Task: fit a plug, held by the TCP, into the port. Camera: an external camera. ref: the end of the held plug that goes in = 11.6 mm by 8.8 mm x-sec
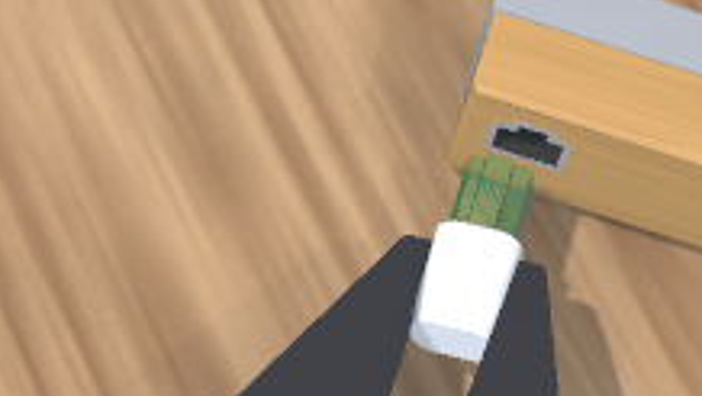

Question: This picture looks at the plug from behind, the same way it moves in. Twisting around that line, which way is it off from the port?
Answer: Counterclockwise.
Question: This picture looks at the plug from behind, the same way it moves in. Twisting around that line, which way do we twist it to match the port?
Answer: Clockwise.
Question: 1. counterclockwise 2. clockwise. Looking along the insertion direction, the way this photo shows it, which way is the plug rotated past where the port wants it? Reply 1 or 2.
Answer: 1
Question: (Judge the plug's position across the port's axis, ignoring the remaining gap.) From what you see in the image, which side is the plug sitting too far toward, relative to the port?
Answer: The left
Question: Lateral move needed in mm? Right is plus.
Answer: 3.3 mm
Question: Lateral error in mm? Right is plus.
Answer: -3.3 mm
